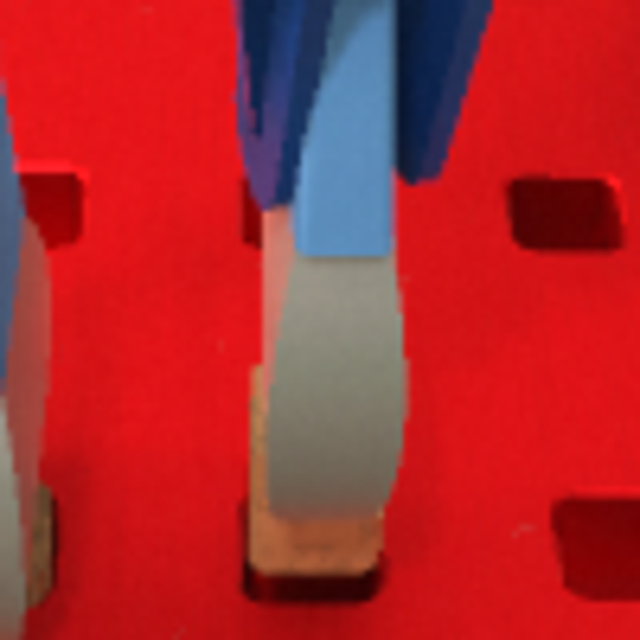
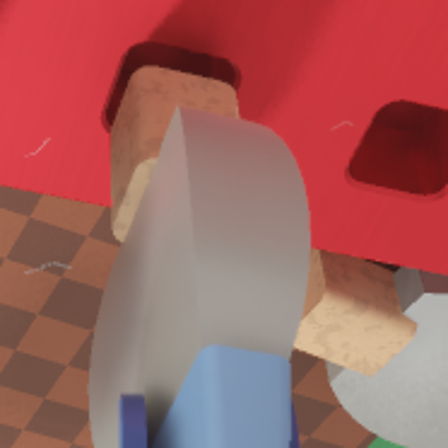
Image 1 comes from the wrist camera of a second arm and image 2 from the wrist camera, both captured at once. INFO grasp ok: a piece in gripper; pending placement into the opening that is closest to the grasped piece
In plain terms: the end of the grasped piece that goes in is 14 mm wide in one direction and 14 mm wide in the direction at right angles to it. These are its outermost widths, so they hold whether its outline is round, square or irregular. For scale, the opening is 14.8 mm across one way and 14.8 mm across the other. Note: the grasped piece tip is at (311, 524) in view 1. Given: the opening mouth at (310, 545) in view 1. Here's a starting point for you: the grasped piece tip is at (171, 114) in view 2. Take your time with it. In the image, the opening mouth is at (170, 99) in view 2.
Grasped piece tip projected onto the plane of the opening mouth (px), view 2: (170, 98)
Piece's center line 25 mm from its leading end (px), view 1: (323, 358)
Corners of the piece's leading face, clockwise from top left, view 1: (249, 478), (370, 477), (376, 573), (250, 574)
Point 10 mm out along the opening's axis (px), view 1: (314, 482)
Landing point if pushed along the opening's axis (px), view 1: (310, 544)
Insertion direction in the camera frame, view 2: [-0.02, -0.70, 0.72]
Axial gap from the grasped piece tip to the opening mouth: 3.3 mm
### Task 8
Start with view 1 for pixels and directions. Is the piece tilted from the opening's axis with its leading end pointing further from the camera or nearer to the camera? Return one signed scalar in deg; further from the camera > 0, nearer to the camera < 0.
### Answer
0.0
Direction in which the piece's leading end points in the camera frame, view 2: [-0.02, -0.70, 0.72]
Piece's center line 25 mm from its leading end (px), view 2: (184, 251)
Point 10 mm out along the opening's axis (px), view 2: (174, 148)
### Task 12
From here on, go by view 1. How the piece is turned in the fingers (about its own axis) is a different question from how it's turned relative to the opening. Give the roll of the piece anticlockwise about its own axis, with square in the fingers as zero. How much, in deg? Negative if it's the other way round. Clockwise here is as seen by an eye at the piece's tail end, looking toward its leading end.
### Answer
-15.5
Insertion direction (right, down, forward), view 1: [-0.10, 0.81, 0.58]
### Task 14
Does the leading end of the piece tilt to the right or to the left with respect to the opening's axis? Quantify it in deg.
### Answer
0.2° left
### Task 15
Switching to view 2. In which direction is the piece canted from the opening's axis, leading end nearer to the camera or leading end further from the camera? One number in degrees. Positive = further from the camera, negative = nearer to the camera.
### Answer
-0.1
